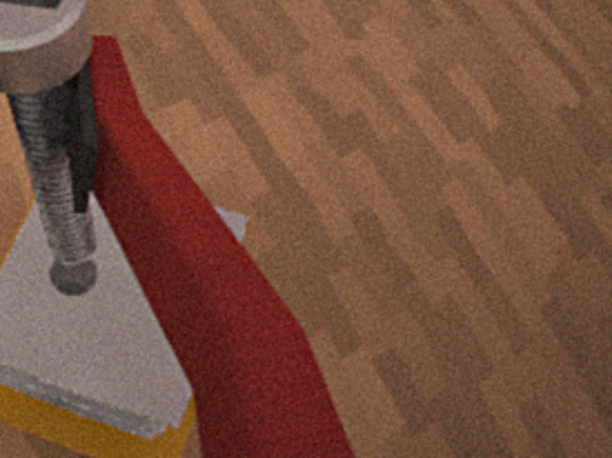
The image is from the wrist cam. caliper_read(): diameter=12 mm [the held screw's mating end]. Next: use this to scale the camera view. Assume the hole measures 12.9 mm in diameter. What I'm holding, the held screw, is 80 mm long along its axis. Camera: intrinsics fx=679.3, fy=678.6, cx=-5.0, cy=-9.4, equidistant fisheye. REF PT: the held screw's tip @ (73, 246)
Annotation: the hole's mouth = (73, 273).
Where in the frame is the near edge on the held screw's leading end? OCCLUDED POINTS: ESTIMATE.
(71, 266)
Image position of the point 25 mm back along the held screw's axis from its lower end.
(60, 190)
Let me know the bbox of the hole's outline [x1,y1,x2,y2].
[49, 251, 97, 296]
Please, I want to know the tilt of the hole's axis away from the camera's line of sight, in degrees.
17
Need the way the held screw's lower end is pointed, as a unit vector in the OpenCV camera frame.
[0.20, 0.78, 0.60]
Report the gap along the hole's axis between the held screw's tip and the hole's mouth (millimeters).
14
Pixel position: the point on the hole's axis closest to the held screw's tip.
(74, 257)
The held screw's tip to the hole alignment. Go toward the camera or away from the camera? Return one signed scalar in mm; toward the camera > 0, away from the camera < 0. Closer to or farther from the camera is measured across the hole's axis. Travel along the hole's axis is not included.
3
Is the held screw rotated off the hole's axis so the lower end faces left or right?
right
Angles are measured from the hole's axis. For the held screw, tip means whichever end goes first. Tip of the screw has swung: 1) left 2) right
2
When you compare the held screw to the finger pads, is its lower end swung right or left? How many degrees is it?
12° right
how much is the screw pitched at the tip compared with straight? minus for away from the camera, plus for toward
+10°
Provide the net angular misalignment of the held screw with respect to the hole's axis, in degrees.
13
